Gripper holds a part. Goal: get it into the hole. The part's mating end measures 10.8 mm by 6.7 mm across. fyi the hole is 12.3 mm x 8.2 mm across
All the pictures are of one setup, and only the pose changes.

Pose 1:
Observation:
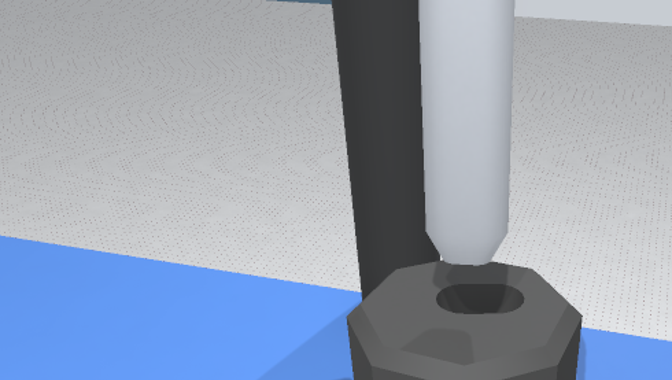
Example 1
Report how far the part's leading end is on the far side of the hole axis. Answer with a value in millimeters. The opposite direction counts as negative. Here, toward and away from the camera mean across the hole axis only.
0
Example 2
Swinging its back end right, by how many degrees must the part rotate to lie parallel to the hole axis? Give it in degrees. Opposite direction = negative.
0
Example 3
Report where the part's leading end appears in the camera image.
[466, 258]

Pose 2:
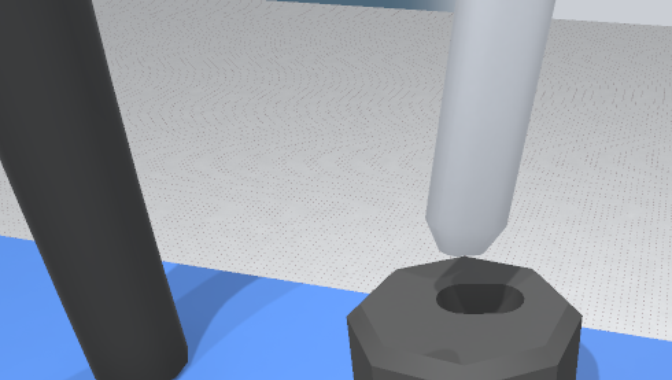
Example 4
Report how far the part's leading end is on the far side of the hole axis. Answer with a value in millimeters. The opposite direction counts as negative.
-2
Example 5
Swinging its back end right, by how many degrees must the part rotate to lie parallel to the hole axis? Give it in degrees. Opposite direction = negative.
-9
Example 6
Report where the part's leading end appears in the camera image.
[461, 248]

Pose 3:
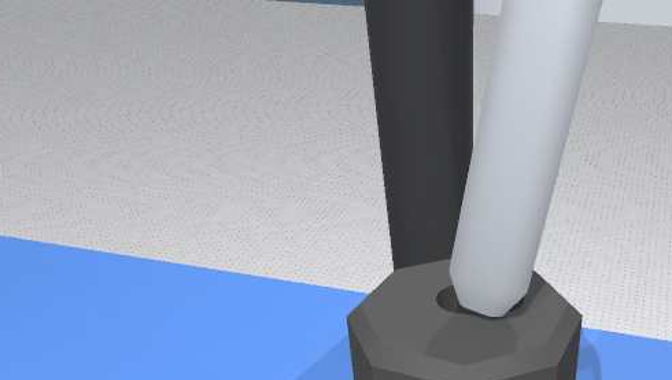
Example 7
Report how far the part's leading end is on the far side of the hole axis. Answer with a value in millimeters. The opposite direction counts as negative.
-4
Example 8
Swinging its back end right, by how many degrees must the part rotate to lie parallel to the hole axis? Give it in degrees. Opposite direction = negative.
-11
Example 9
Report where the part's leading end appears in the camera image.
[482, 306]

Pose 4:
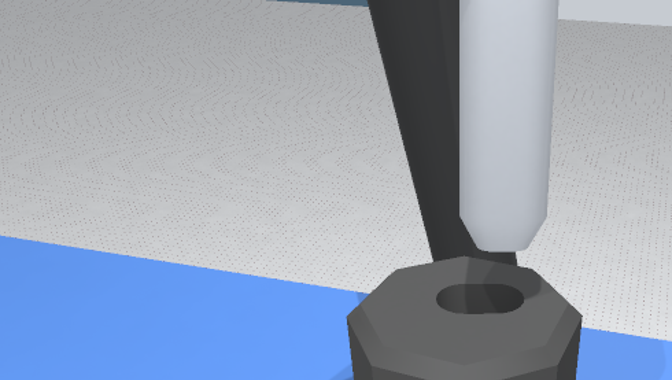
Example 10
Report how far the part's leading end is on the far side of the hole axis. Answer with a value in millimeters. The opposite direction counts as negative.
-4
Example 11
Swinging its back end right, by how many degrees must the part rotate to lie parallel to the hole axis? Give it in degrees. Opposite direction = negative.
0
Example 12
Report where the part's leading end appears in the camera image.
[502, 246]

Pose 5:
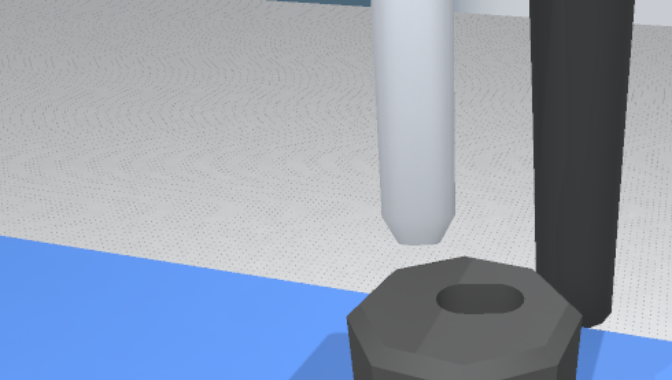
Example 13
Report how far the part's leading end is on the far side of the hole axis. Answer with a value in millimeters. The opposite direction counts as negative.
11
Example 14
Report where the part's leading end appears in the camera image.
[419, 241]

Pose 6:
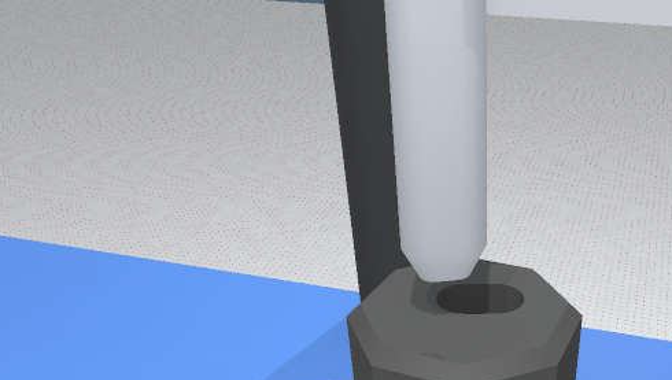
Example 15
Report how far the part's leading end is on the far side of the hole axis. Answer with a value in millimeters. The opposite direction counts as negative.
-5
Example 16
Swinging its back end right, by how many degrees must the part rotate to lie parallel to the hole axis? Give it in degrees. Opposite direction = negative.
1
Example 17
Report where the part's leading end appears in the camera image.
[445, 274]
